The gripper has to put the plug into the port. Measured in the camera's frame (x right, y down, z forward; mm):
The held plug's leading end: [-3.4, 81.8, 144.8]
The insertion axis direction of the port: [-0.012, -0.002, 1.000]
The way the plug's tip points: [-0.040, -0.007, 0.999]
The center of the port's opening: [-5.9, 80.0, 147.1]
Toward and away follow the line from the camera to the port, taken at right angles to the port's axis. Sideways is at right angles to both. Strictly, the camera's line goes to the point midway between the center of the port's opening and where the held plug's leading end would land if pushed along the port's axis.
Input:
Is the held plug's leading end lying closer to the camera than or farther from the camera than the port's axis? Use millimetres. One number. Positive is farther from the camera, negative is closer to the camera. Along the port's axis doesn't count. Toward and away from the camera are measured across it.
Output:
1.7
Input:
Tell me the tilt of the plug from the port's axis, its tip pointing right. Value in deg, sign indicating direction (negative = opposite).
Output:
-2
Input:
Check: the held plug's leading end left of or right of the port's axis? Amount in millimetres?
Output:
right, 2.6 mm
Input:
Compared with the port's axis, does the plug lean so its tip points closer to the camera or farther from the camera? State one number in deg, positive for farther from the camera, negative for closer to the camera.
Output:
0
